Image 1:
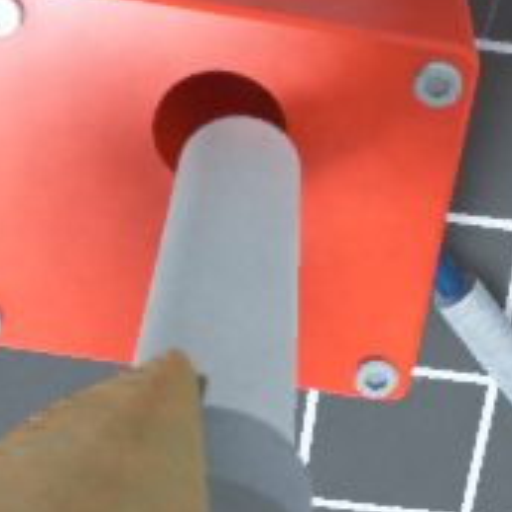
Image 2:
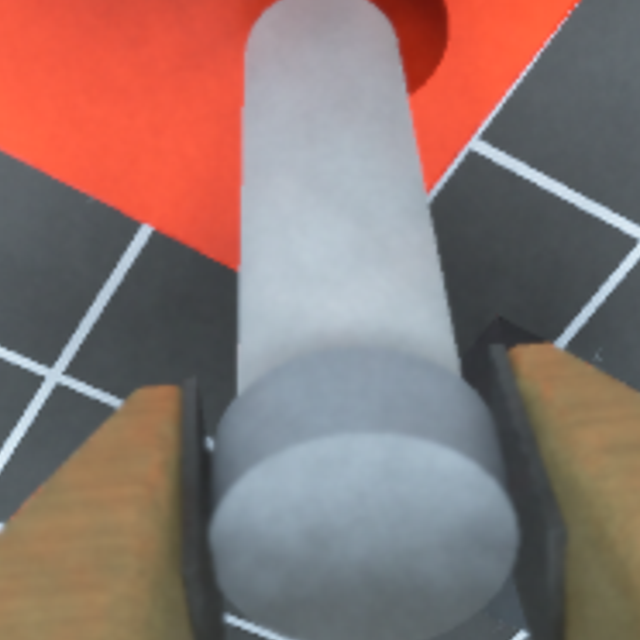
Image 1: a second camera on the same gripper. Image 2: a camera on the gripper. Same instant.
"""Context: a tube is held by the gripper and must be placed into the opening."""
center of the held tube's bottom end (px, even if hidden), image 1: (240, 167)
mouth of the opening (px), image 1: (220, 132)
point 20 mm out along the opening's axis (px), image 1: (198, 201)
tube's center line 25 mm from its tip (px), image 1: (228, 265)
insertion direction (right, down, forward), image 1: [-0.01, -0.36, 0.93]
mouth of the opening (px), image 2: (363, 33)
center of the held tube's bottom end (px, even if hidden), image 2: (321, 55)
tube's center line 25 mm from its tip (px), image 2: (331, 176)
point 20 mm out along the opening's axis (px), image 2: (384, 113)
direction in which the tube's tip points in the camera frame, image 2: [0.01, -0.56, 0.83]
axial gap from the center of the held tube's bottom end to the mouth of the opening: 3 mm
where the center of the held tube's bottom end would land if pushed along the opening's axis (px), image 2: (319, 44)
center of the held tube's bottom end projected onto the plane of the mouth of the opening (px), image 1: (242, 158)
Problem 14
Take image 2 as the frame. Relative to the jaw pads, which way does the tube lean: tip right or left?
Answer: right
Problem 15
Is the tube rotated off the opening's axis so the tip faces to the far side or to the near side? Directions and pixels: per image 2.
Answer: near side
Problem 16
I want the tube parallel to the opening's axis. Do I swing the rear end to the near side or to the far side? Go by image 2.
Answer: near side
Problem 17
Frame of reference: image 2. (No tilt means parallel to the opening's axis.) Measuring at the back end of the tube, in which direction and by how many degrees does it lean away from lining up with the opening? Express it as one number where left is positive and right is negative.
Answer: +3°
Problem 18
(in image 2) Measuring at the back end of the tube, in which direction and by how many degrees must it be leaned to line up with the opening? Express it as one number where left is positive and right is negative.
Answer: -3°
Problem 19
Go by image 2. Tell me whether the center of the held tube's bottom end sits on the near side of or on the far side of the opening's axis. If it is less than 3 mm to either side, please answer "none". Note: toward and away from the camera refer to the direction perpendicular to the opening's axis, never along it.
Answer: none
